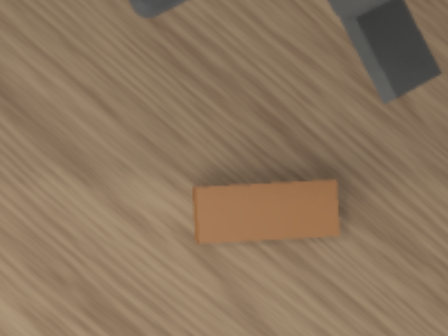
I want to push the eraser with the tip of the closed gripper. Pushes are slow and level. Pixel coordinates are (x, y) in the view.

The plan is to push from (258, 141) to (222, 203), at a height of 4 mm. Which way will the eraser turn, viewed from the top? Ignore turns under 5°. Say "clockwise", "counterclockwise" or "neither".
counterclockwise

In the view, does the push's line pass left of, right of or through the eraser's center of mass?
Left of it

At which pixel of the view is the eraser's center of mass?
(265, 211)

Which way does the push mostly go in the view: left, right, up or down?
down
